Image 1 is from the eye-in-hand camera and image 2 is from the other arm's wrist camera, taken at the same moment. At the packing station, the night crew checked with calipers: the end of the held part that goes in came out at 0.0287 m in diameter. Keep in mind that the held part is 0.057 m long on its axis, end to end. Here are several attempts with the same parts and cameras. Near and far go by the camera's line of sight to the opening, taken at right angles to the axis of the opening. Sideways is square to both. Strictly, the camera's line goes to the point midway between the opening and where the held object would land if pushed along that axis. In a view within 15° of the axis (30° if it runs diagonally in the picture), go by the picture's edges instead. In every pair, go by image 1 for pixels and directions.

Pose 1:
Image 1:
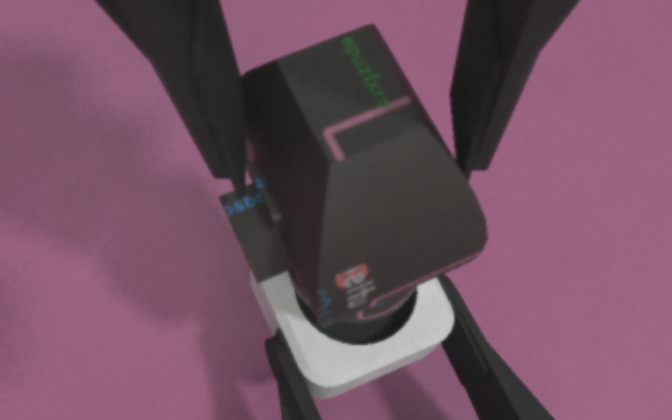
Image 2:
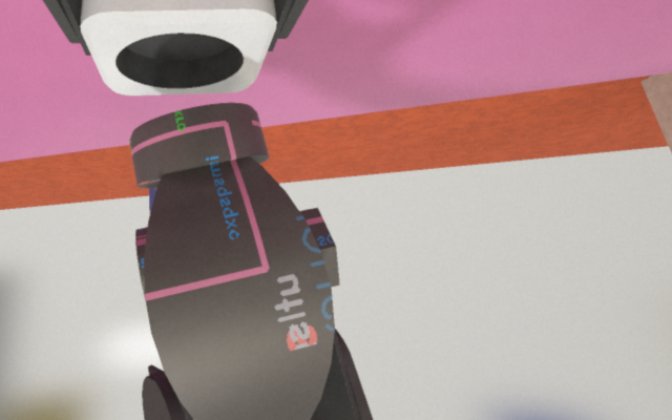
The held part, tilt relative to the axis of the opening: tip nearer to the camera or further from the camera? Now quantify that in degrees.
Further, 5 degrees

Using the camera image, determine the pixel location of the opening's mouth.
(356, 284)

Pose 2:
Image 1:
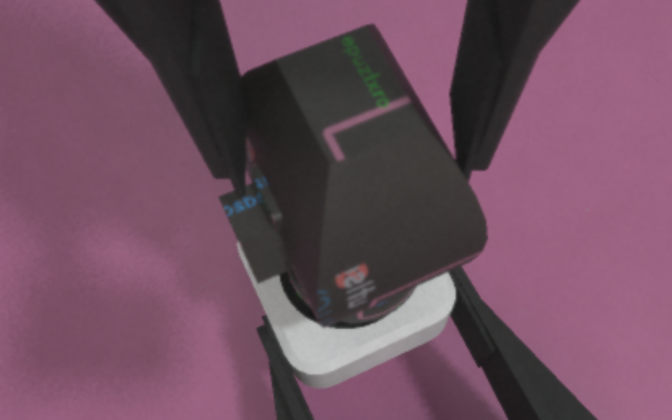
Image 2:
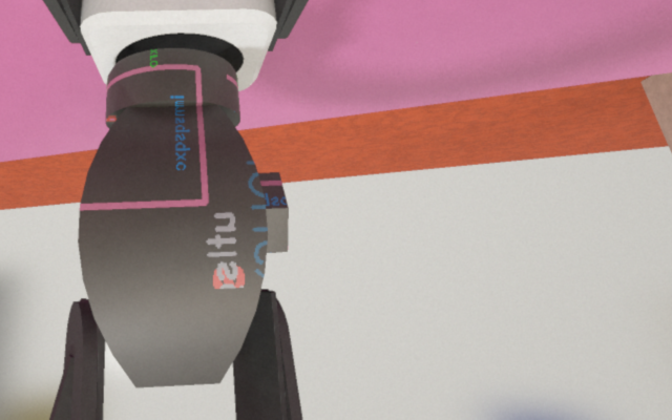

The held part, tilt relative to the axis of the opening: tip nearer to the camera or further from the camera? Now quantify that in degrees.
0 degrees

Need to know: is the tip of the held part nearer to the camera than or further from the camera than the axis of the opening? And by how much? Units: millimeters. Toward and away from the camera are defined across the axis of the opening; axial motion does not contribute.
Nearer, 1 mm

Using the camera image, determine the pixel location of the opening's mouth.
(346, 264)

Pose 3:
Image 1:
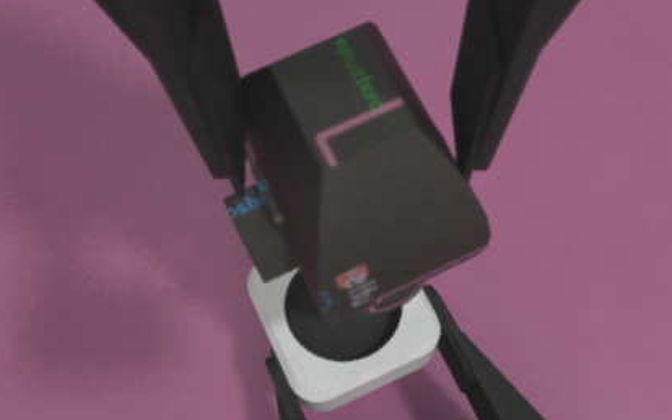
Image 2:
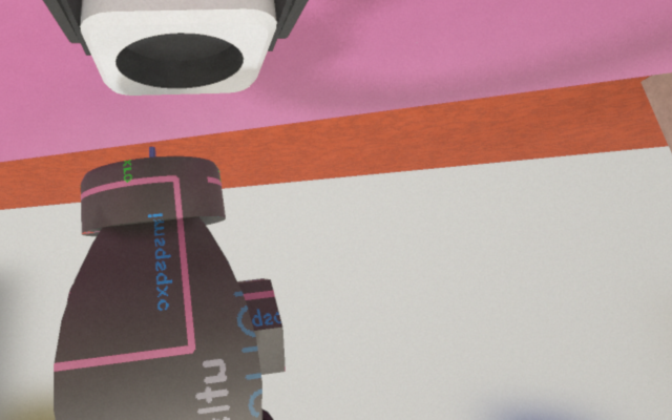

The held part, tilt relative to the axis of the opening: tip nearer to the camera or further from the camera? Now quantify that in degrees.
Further, 2 degrees

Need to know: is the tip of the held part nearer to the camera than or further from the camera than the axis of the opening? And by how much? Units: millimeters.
Further, 3 mm

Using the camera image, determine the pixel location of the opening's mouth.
(343, 304)

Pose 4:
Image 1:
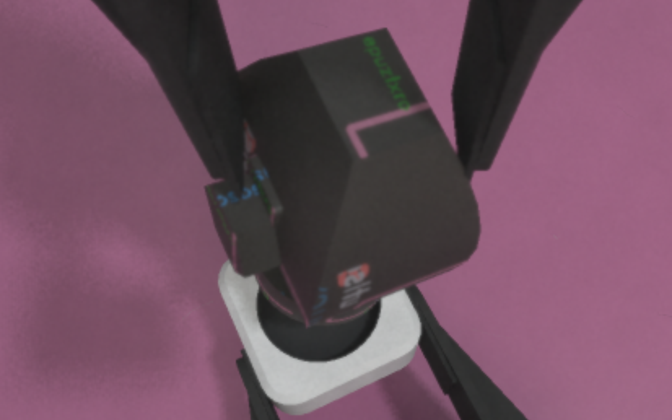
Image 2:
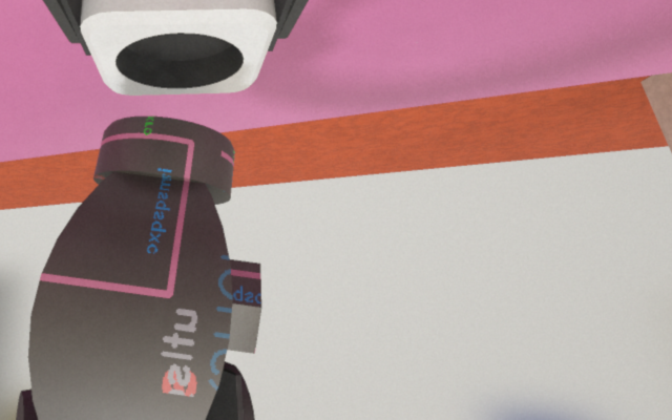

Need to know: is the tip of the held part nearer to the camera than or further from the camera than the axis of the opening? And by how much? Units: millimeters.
Further, 2 mm

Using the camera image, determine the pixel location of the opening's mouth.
(319, 301)

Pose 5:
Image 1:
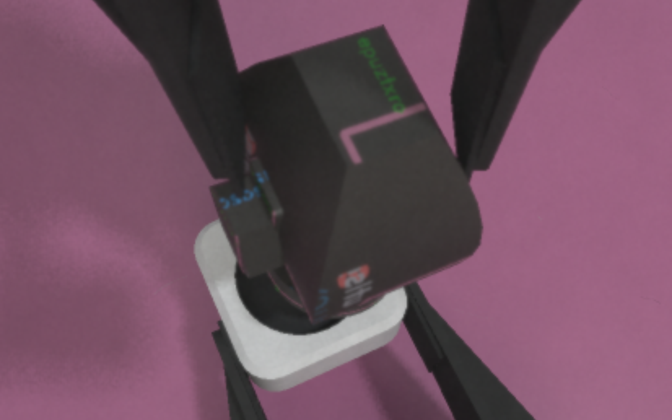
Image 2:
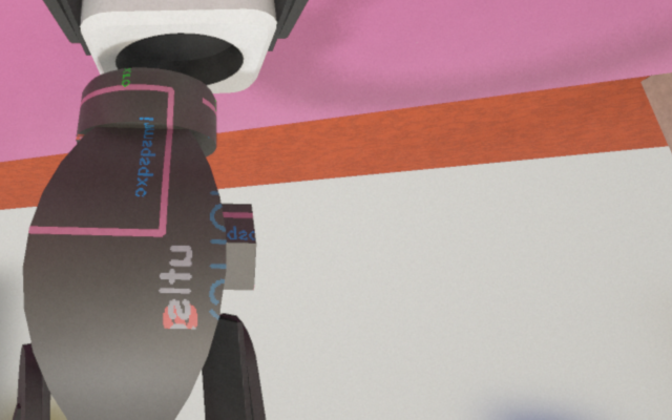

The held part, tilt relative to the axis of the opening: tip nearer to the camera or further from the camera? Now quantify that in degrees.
Further, 1 degree

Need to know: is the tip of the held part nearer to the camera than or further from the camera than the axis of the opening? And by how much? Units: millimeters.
0 mm

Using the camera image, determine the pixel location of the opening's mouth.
(300, 272)

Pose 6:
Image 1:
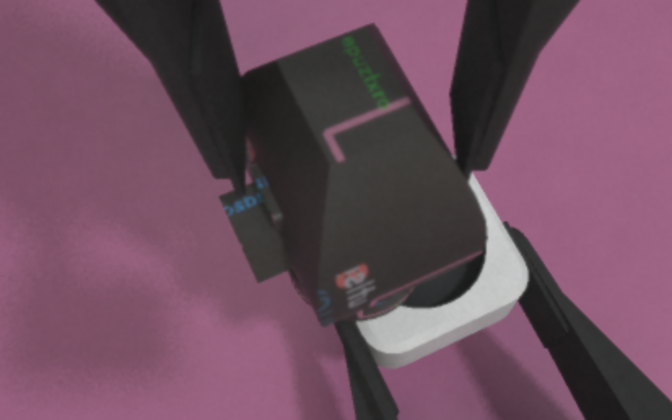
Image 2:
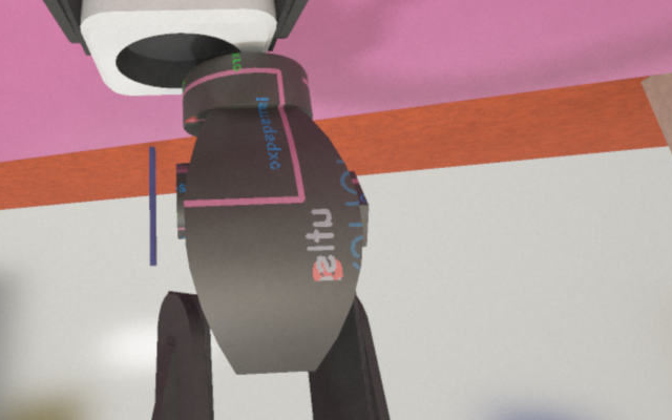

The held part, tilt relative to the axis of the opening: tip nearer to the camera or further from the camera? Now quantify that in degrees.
0 degrees

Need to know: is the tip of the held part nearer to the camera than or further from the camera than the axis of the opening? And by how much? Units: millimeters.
Nearer, 6 mm

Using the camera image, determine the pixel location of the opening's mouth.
(420, 245)
